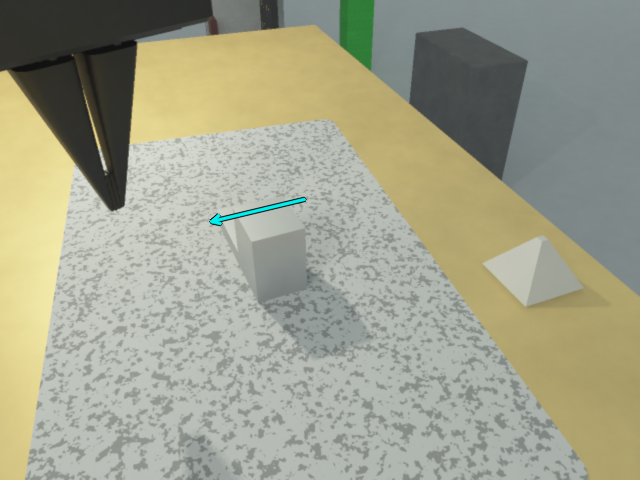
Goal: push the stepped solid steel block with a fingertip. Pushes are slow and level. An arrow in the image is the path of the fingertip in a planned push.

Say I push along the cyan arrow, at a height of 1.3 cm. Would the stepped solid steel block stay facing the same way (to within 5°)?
No

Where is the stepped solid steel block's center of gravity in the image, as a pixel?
(264, 243)
